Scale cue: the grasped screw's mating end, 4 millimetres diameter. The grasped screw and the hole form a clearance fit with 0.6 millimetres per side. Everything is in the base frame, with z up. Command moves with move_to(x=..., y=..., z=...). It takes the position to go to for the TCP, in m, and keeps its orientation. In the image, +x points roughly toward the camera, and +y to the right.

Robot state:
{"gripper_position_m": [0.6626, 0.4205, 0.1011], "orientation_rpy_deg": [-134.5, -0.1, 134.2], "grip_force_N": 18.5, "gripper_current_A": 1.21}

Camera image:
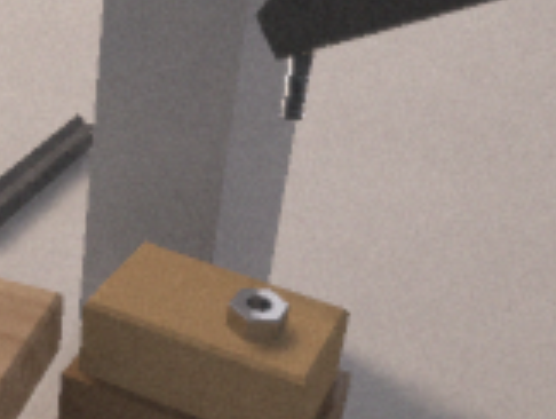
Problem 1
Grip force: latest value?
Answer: 18.5 N
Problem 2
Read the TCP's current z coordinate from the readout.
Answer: 0.1011 m
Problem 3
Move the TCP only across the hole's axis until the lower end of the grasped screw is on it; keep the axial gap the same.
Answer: move_to(x=0.6631, y=0.4203, z=0.1011)
